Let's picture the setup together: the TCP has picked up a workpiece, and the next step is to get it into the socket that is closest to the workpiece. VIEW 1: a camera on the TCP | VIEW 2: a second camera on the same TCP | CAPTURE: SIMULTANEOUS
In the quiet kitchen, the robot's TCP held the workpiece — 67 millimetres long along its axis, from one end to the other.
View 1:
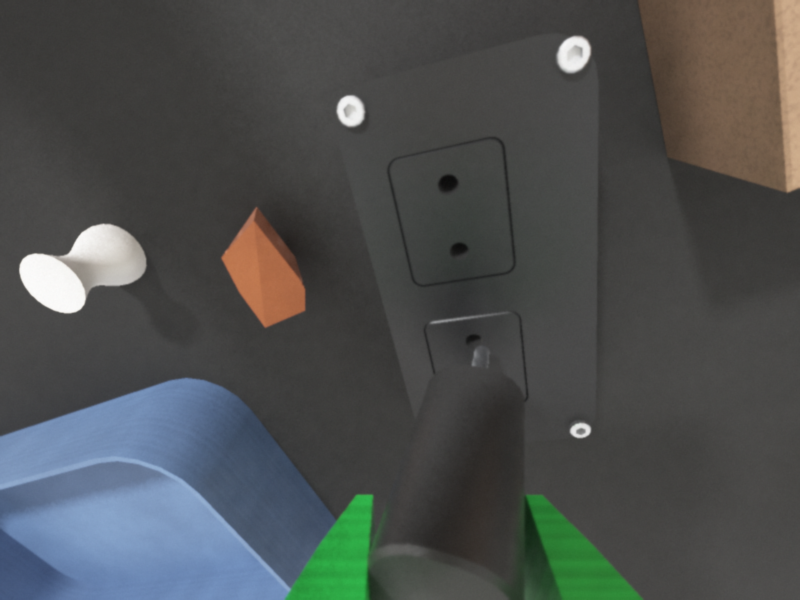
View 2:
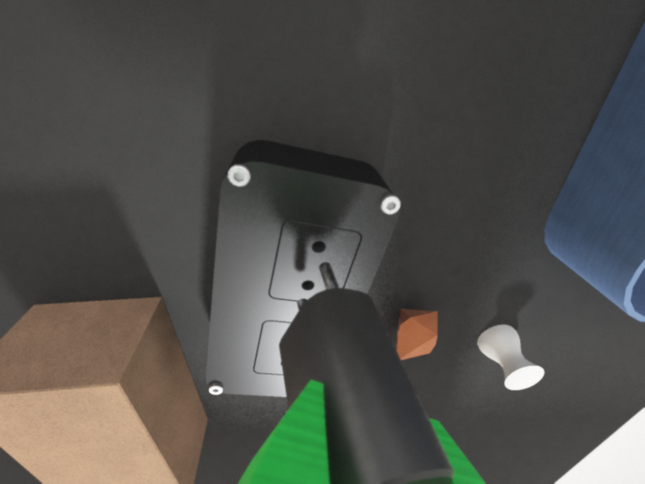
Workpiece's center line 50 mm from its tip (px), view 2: (354, 425)
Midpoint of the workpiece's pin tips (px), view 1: (479, 375)
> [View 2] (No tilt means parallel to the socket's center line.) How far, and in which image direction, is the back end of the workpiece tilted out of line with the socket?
8° to the right
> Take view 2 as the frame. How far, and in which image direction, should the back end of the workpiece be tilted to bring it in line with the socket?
8° to the left
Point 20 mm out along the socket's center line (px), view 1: (482, 407)
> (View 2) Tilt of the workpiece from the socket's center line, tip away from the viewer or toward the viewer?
Toward
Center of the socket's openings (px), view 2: (313, 267)
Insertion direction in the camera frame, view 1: [0.11, -0.47, 0.87]
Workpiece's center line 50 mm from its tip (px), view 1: (453, 526)
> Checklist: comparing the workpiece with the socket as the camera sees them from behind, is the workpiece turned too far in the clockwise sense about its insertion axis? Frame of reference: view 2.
Yes
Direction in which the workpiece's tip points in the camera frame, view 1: [0.28, -0.44, 0.86]
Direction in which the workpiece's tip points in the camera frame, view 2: [-0.23, -0.60, 0.76]
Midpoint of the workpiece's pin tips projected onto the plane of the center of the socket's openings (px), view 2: (311, 270)
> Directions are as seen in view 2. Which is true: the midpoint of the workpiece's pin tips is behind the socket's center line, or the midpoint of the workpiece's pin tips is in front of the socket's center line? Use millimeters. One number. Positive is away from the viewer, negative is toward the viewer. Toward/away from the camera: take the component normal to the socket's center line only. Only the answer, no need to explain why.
1.8
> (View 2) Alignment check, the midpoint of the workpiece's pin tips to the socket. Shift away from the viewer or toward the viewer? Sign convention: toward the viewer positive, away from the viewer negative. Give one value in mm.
1.8
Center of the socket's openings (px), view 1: (477, 364)
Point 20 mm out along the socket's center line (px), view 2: (317, 302)
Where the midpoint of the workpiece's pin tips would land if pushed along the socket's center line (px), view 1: (477, 360)
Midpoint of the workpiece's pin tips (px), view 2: (312, 284)
